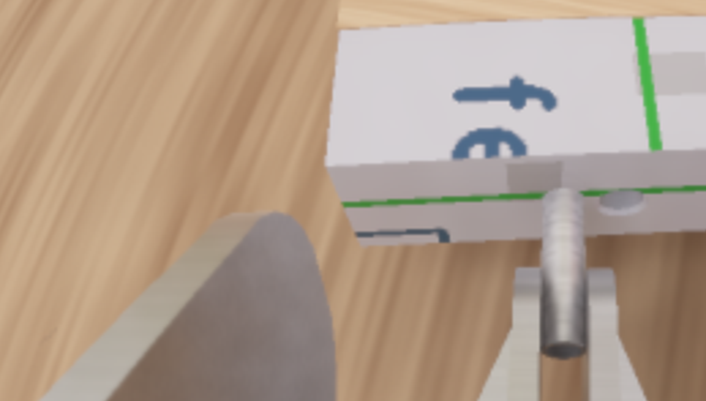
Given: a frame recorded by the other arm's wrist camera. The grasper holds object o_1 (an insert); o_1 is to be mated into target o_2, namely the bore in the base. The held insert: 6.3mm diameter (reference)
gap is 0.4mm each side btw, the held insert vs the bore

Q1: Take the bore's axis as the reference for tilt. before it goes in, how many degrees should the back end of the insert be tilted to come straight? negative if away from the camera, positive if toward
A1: -5°

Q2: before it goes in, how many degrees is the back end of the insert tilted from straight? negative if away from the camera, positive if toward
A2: +5°

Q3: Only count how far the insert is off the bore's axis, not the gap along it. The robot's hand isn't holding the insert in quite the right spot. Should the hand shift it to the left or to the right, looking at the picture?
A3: It should shift it to the right.

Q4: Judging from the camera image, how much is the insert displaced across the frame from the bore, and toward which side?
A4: 8.9 mm toward the left

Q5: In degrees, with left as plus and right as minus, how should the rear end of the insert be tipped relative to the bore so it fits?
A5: -3°

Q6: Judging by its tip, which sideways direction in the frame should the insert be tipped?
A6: Left

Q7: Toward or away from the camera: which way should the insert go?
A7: Away from the camera

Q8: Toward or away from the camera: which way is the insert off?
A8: Toward the camera
